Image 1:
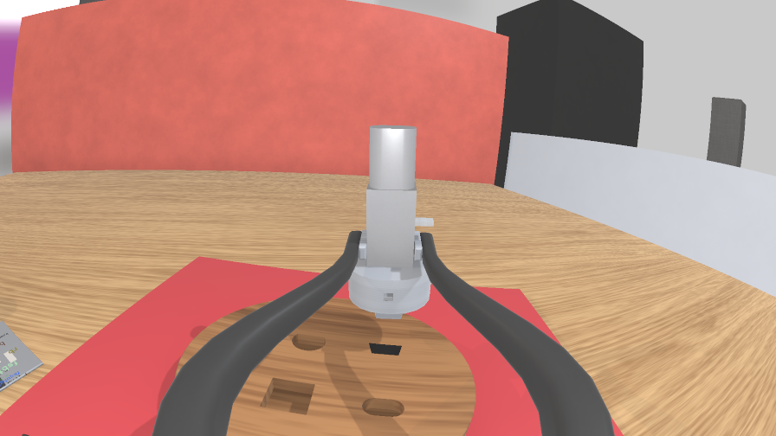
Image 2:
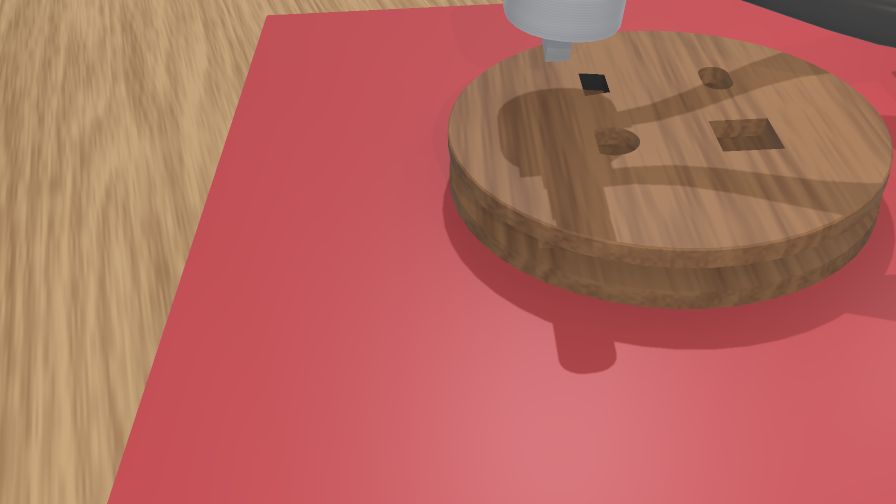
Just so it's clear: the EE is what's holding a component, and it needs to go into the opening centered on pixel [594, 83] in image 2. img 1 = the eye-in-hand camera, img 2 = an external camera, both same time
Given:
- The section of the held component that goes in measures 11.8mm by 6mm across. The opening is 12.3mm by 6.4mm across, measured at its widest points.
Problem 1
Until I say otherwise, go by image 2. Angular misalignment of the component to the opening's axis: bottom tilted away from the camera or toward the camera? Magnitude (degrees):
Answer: 3° away
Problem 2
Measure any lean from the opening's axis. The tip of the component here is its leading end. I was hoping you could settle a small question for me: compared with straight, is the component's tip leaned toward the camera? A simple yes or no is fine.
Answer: No
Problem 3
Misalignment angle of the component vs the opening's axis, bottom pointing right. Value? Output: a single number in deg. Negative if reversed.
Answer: -7
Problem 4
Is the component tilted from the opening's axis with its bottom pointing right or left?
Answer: left
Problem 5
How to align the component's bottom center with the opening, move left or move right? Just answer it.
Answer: right
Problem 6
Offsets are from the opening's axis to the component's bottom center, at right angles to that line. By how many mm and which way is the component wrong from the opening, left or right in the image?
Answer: 10 mm left
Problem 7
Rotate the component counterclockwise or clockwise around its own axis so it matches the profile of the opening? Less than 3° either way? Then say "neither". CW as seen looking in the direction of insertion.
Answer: neither
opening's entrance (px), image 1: [385, 349]
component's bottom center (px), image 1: [388, 314]
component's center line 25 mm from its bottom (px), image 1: [390, 255]
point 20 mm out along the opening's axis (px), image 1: [390, 301]
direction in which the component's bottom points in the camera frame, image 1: [-0.01, 0.94, 0.35]
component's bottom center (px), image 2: [555, 50]
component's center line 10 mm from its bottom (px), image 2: [561, 13]
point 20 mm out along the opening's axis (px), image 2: [598, 7]
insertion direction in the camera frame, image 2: [0.04, 0.80, 0.60]
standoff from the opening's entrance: 9 mm
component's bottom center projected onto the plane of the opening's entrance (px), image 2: [554, 85]
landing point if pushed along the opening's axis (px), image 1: [386, 334]
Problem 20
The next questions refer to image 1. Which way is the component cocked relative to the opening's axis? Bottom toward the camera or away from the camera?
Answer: away
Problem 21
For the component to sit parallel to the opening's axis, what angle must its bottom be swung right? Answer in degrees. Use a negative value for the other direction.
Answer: -4
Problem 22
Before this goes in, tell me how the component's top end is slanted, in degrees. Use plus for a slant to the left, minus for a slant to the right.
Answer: +4°
